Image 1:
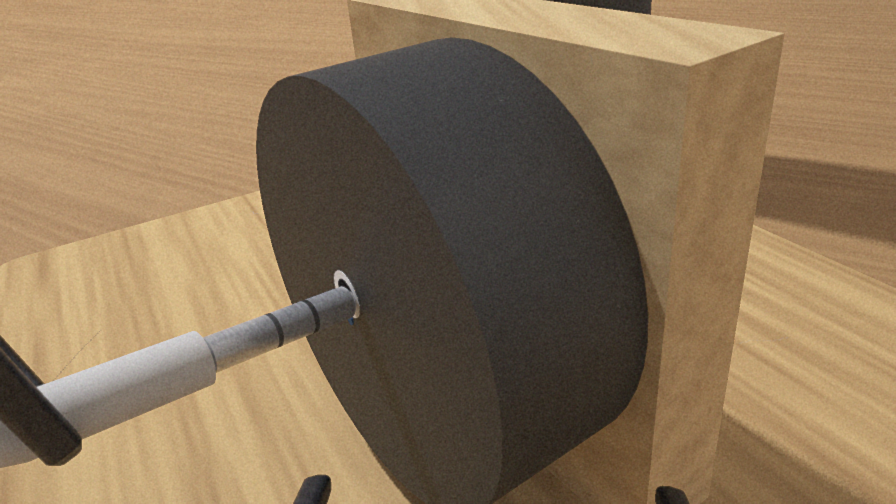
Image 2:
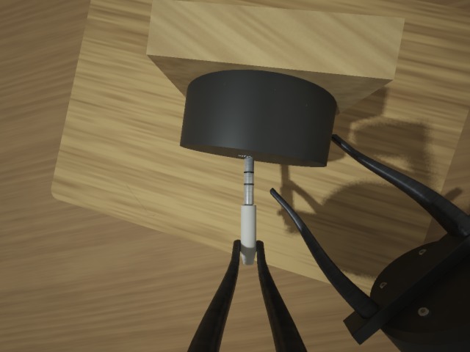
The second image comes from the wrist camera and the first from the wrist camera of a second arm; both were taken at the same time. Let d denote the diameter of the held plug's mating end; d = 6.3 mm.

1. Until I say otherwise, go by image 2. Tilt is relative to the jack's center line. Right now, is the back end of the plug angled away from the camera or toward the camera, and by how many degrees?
Toward the camera, 9 degrees
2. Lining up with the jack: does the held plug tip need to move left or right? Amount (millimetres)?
2 mm left
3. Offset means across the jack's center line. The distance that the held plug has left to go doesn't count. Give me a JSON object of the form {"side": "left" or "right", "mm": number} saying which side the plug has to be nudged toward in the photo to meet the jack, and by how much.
{"side": "left", "mm": 2}
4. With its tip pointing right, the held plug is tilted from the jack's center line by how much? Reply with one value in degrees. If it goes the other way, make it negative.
-8
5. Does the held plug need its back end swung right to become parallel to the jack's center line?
No
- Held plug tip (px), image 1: x=349, y=300
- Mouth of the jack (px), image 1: x=346, y=294
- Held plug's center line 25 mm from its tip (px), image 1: x=230, y=347
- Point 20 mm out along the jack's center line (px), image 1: x=250, y=336
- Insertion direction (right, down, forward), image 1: [0.81, -0.35, 0.47]
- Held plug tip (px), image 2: x=249, y=157
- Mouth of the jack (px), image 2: x=245, y=156
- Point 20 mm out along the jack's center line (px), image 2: x=241, y=187
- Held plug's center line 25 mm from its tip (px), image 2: x=248, y=197
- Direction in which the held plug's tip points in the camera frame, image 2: [0.02, -0.99, 0.11]
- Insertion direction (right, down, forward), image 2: [0.15, -0.99, -0.05]
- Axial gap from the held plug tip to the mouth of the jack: 1 mm
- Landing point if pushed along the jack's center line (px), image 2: x=249, y=157
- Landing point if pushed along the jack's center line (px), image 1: x=352, y=299
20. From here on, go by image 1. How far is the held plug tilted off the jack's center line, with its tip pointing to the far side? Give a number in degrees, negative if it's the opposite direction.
12
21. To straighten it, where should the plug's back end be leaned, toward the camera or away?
It should be leaned away from the camera.
